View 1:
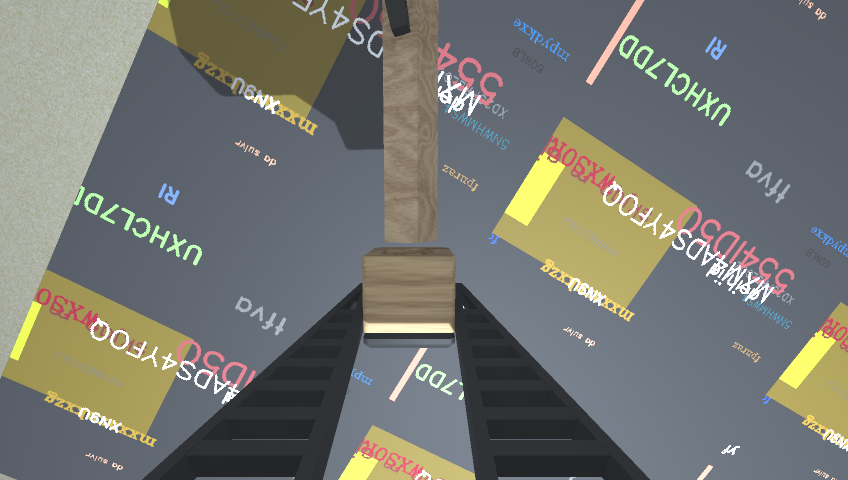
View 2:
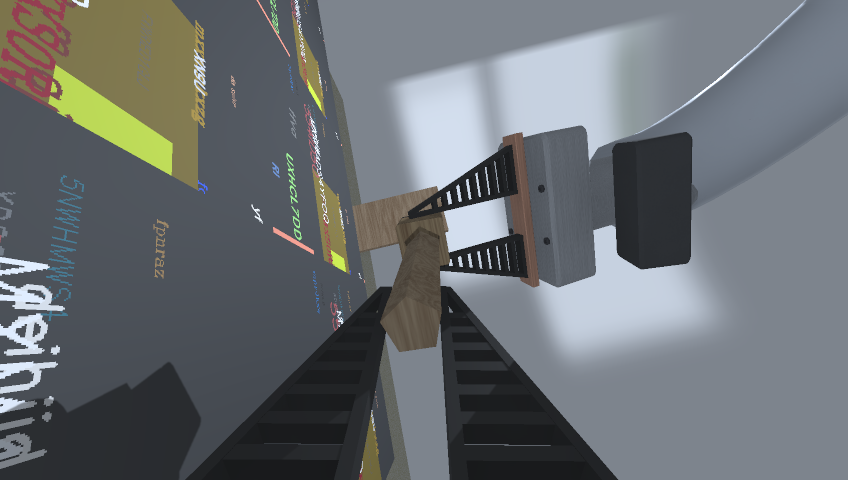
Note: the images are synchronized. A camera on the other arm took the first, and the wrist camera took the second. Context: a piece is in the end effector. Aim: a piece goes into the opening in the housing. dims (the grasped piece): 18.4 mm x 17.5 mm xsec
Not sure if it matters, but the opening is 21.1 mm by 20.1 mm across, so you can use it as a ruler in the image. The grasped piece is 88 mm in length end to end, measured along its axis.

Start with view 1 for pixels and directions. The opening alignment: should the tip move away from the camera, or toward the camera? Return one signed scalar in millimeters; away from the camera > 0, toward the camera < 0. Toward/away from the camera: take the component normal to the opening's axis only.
0.7
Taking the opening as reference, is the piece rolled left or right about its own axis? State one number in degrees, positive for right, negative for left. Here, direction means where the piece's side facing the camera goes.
0
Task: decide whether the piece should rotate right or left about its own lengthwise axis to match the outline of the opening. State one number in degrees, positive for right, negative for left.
0
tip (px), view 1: x=409, y=240
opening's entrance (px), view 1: x=410, y=251
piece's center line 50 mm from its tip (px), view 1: x=408, y=90
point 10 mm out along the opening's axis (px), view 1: x=410, y=222
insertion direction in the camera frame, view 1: [0.00, 1.00, 0.08]
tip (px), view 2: x=424, y=247
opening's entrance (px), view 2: x=423, y=245
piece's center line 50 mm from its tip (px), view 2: x=419, y=279
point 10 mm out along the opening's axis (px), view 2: x=422, y=249
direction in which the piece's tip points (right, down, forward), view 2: [0.04, -0.24, 0.97]
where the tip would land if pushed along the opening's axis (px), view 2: x=424, y=245
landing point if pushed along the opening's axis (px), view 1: x=409, y=251
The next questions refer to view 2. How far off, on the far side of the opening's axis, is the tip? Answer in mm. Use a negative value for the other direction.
0.0
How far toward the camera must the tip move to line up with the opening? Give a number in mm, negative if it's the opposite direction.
0.0
